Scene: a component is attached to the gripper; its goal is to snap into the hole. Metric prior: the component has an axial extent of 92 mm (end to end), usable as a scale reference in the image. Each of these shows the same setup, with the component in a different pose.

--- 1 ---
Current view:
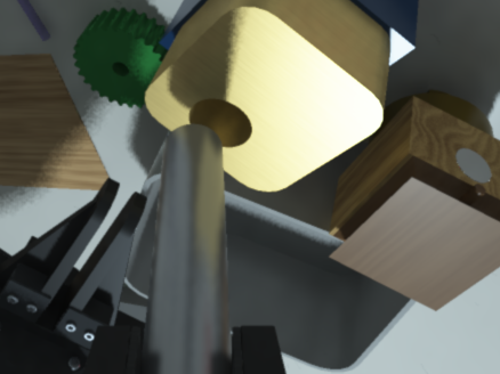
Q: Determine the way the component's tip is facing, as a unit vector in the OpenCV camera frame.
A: [0.00, -0.39, 0.92]

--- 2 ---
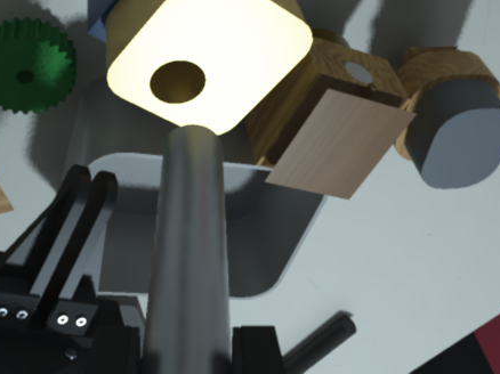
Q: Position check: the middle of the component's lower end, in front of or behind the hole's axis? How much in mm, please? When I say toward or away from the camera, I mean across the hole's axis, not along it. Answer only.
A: 8.9 mm in front
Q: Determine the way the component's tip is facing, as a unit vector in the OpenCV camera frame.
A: [0.00, -0.39, 0.92]

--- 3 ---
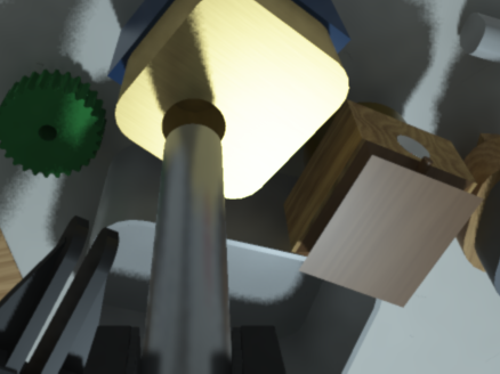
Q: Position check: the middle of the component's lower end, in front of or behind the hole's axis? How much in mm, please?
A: 0.0 mm
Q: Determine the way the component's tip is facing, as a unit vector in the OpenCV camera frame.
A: [0.00, -0.39, 0.92]

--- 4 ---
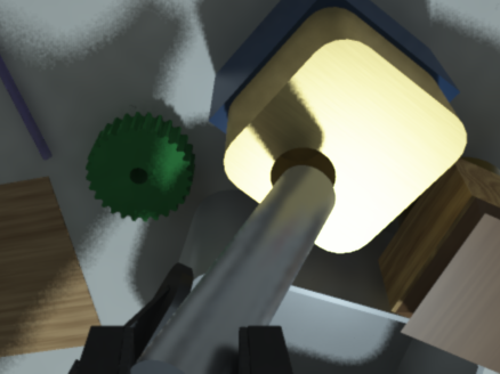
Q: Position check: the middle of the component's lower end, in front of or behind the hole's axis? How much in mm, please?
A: 1.7 mm in front
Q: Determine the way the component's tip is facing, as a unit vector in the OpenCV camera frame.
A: [0.43, -0.23, 0.88]

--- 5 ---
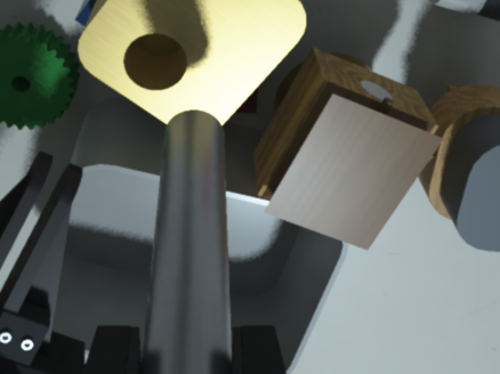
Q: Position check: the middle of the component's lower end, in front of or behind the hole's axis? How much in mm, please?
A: 11.2 mm behind
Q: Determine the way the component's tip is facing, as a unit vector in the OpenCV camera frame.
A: [0.00, -0.45, 0.89]

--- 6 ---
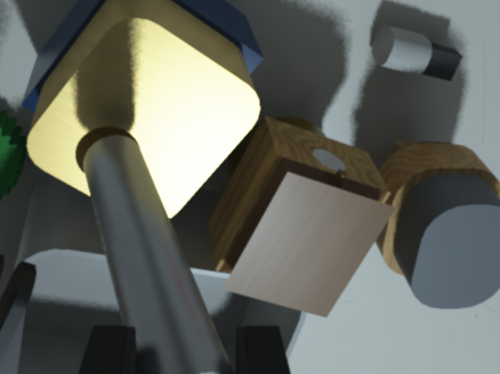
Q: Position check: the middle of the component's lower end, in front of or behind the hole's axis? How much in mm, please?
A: 5.9 mm in front
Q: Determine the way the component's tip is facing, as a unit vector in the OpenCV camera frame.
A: [-0.30, -0.35, 0.89]

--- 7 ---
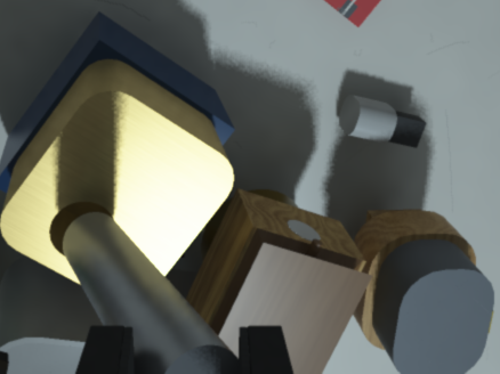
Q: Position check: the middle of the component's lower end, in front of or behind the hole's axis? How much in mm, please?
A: 2.2 mm in front
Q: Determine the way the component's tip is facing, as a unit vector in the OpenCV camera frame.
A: [-0.38, -0.03, 0.92]

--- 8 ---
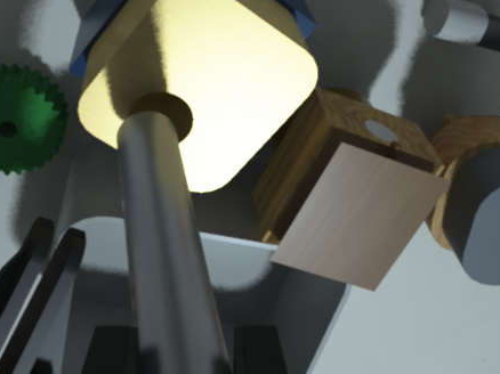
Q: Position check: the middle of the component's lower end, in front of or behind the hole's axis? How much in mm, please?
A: 0.2 mm in front
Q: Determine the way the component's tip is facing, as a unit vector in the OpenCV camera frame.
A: [-0.17, -0.45, 0.88]
